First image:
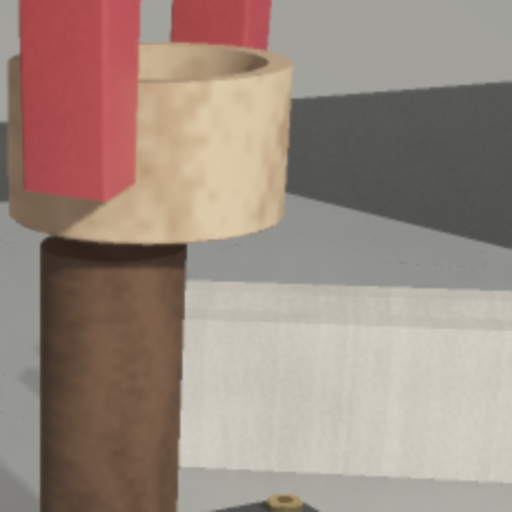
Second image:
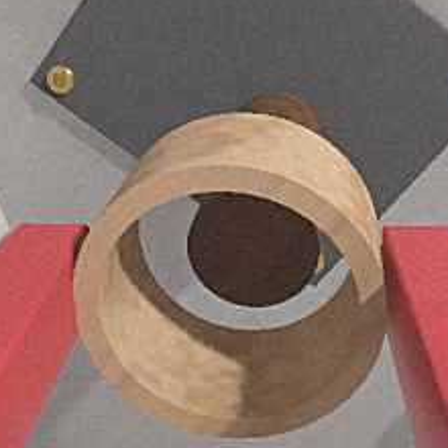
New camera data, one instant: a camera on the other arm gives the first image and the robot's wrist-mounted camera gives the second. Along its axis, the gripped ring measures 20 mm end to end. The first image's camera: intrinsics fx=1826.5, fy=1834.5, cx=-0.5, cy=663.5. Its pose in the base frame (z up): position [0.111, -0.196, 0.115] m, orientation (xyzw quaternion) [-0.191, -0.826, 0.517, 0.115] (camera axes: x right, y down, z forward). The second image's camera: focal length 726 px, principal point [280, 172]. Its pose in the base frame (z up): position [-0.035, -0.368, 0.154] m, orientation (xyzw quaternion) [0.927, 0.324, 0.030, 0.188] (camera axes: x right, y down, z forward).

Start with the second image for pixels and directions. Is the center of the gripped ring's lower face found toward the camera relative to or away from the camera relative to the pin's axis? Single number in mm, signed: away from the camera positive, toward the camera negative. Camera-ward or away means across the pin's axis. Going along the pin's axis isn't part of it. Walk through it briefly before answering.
The second image: leading end at [246, 237], pin at [252, 250]
The first image: leading end at [145, 212], pin at [113, 244]
Let g be the gap along the axis, d the offset away from the second image's camera, and s the offset to the right in the second image
s ≈ -1.3 mm
In the second image it looks -1.6 mm out along the axis: 0.47 g + 0.88 d + 0.01 s = -1.6
In the first image it looks 4.2 mm out along the axis: 0.97 g + 0.13 d - 0.18 s = 4.2
Solving: g = 4.7 mm, d = -4.3 mm
=> -4.3
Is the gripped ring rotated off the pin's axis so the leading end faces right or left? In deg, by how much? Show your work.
Leading end at [246, 237]
10 mm back along its center line: [238, 272]
If it were straight, that would be at [238, 272]
The difference has a component of 0.0 px left
At about 7.71 px/mm, that's 0.0 / 7.71 = 0.0 mm
Its rear end leans asin(0.0 / 10) = 0° that way
=> 0°
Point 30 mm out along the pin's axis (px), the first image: [118, 13]
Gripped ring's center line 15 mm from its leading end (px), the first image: [148, 97]
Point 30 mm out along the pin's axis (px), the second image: [225, 374]
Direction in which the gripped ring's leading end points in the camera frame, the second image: [0.07, -0.37, 0.93]
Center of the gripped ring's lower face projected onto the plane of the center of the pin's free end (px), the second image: [249, 223]
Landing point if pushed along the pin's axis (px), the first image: [144, 246]
